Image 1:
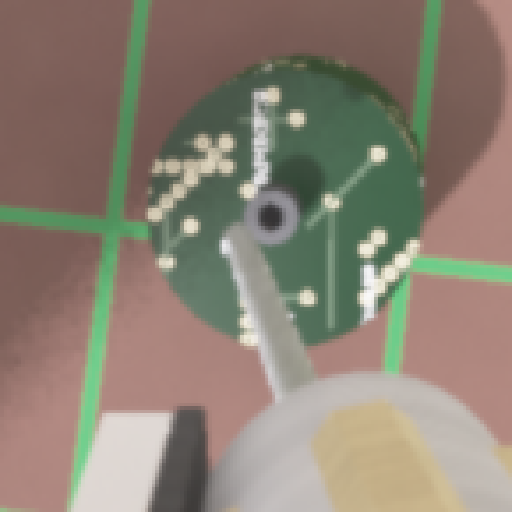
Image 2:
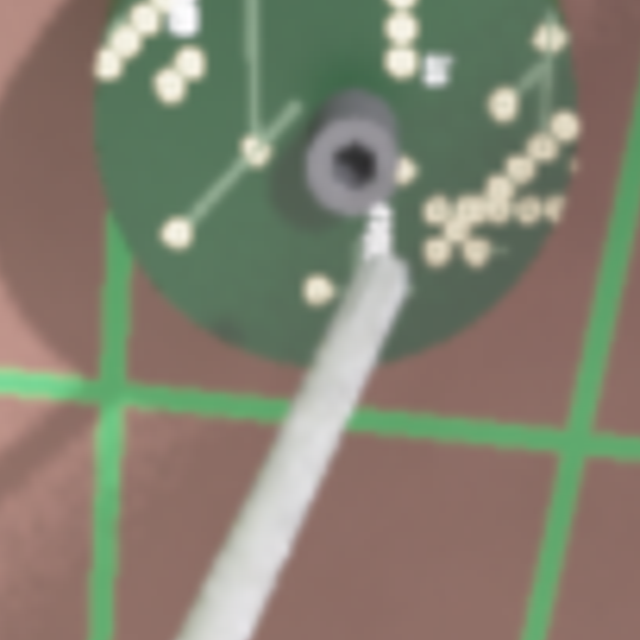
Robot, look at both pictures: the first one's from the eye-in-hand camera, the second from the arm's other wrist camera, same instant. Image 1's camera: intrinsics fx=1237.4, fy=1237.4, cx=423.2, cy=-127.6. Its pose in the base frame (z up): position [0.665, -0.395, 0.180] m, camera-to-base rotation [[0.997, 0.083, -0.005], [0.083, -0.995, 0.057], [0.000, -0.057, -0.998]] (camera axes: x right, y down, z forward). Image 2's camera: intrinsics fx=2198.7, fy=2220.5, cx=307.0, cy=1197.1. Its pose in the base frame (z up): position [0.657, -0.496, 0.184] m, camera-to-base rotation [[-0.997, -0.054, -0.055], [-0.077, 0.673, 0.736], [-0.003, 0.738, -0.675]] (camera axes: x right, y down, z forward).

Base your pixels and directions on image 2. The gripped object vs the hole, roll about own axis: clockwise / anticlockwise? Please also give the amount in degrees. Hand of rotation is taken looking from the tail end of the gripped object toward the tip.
Hard to tell from this view: somewhere between 4° clockwise and 27° anticlockwise. I'd look again from closer, or from another side.
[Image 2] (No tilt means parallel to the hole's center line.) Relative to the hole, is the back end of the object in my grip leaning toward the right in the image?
No
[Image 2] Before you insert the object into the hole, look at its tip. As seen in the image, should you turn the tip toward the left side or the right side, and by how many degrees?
The left side, 14 degrees
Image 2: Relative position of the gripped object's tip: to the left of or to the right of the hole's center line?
Right
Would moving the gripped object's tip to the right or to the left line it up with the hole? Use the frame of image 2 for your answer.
Left
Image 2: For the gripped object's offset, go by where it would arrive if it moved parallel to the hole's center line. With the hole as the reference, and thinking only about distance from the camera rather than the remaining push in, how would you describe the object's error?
Further from the camera than the target
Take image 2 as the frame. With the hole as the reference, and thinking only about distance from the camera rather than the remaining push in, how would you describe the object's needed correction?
Closer to the camera
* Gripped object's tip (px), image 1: [237, 236]
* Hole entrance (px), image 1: [270, 217]
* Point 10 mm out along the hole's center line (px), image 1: [260, 236]
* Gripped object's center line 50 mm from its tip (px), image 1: [298, 392]
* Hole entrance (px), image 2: [353, 167]
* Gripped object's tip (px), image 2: [384, 274]
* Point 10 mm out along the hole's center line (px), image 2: [355, 230]
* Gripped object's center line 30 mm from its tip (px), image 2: [274, 507]
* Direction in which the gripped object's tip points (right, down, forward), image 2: [0.24, -0.72, 0.65]
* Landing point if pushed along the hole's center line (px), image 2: [380, 181]
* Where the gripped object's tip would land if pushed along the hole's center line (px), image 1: [255, 208]
